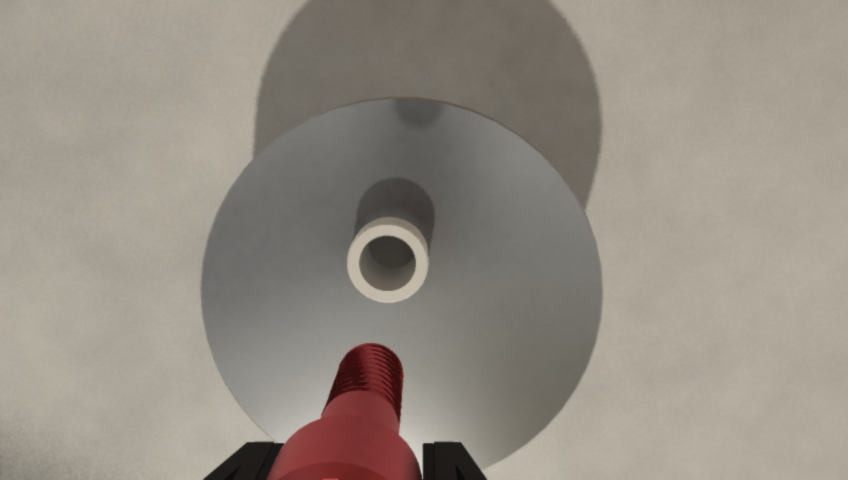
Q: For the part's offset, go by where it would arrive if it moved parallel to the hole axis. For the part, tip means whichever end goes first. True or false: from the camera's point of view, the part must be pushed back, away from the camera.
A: False
